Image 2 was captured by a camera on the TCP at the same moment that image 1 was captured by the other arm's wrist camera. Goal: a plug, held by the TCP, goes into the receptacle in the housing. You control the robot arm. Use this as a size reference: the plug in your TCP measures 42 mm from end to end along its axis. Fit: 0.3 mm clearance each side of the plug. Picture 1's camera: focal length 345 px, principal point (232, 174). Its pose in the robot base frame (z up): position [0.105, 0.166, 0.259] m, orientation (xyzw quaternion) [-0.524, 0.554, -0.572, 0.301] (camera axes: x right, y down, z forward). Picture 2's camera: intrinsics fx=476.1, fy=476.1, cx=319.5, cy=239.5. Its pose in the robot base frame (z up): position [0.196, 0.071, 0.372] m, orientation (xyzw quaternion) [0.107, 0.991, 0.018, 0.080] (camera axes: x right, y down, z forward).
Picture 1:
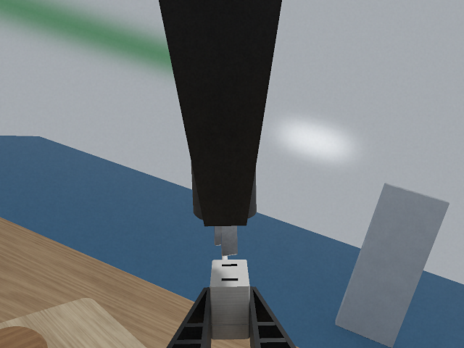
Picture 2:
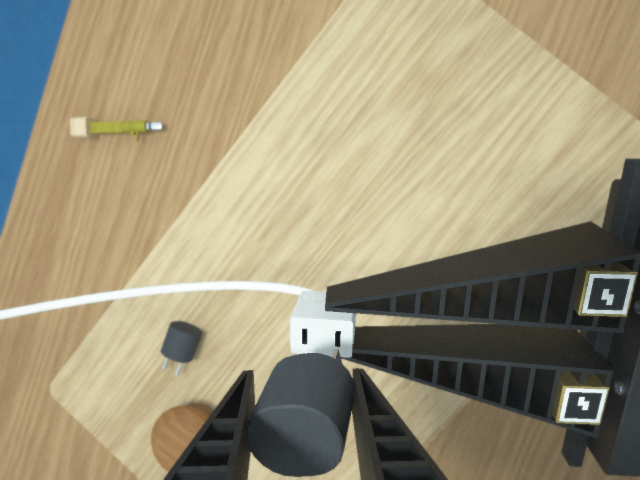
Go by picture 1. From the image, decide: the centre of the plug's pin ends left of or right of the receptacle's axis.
Left

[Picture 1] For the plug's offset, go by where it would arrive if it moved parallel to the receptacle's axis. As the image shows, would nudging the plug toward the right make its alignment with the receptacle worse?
No

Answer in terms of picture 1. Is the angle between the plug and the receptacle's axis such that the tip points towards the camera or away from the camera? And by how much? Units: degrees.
Towards, 3.7°

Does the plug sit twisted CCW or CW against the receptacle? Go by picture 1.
It sits twisted 15.0° CCW.

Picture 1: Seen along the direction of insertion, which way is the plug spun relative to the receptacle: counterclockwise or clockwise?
It's spun counterclockwise.

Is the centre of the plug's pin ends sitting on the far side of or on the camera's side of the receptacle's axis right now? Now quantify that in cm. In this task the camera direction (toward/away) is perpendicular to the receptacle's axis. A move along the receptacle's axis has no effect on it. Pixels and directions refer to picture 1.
Camera's side, 0.15 cm

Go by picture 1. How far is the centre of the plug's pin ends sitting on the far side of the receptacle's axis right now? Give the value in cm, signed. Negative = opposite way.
-0.15

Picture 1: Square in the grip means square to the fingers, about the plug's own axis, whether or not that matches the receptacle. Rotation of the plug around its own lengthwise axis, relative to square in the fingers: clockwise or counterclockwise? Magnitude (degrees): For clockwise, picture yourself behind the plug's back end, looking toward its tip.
Counterclockwise, 15.1°
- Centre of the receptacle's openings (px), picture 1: (229, 272)
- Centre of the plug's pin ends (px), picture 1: (225, 249)
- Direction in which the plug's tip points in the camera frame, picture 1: [0.03, 0.99, 0.14]
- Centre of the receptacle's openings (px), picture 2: (321, 337)
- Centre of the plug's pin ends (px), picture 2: (321, 357)
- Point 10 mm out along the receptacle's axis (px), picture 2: (317, 352)
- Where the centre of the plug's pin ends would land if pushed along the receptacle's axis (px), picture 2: (325, 341)
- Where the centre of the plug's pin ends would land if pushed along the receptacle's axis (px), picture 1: (226, 273)

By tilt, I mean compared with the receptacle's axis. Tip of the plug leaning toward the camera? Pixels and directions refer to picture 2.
Yes

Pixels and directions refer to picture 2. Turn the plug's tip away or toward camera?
away
